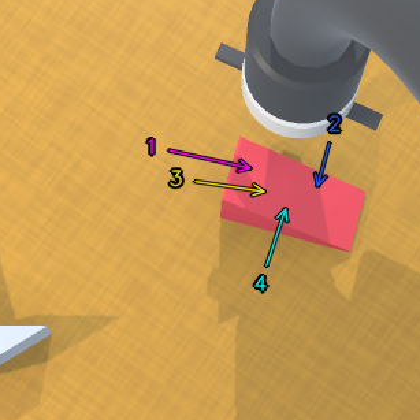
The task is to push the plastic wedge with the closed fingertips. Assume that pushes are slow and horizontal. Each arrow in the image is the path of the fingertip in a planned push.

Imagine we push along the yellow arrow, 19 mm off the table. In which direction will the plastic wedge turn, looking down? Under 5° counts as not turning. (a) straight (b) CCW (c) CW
a
